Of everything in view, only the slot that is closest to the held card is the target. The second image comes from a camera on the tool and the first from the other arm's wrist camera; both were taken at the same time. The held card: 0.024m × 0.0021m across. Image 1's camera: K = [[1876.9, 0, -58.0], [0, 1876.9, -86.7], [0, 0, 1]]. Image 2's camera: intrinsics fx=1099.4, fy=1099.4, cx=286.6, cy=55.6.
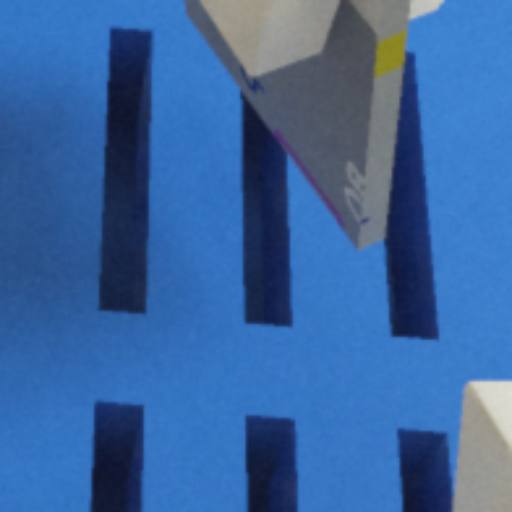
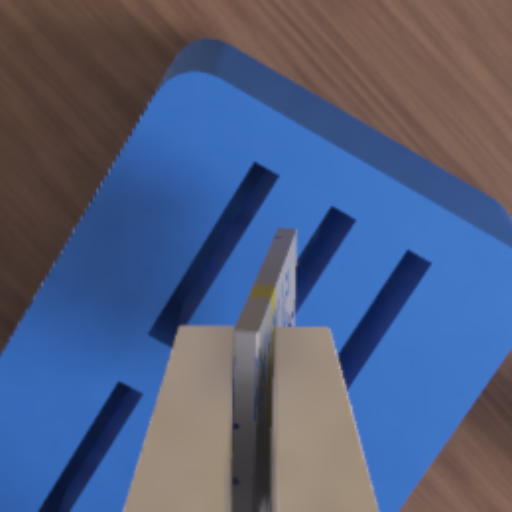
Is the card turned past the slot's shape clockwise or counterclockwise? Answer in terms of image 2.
counterclockwise
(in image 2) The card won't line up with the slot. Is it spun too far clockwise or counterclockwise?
It's spun 30° too far counterclockwise.
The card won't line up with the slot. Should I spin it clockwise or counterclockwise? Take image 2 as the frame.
Spin it 30° clockwise.
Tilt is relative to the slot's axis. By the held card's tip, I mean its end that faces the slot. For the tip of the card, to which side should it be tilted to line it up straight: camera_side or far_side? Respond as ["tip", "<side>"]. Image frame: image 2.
["tip", "camera_side"]
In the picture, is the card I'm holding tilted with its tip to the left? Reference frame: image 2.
No
